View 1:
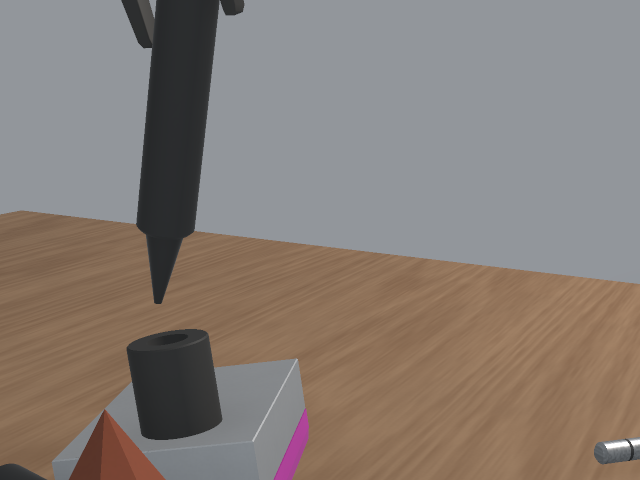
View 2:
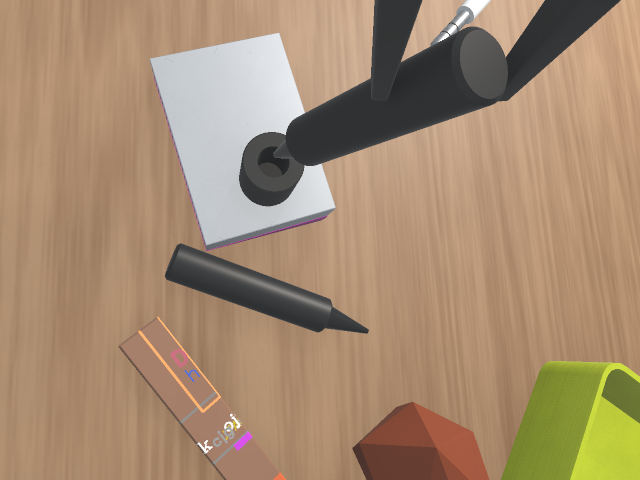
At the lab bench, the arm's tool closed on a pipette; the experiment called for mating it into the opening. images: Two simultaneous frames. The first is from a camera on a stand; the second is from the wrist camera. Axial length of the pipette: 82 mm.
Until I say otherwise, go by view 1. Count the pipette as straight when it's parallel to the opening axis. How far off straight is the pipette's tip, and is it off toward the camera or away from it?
15°, away from the camera

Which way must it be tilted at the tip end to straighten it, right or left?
right

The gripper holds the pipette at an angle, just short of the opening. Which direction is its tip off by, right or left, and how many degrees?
Left, 14 degrees

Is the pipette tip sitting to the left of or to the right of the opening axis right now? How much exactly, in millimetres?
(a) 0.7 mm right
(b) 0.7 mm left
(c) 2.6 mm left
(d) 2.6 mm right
b

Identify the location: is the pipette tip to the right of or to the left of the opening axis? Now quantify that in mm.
left, 0.7 mm
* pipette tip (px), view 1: [157, 302]
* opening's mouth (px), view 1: [167, 339]
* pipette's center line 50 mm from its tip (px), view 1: [177, 107]
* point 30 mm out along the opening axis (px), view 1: [147, 221]
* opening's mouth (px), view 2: [273, 161]
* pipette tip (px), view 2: [275, 154]
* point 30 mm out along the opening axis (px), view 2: [285, 130]
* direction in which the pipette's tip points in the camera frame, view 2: [-0.52, 0.05, 0.85]
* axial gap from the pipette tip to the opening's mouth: 9.7 mm
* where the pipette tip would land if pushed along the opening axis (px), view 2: [272, 163]
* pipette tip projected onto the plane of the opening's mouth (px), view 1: [164, 340]

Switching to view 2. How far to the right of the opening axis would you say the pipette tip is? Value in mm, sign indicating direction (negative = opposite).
-0.2
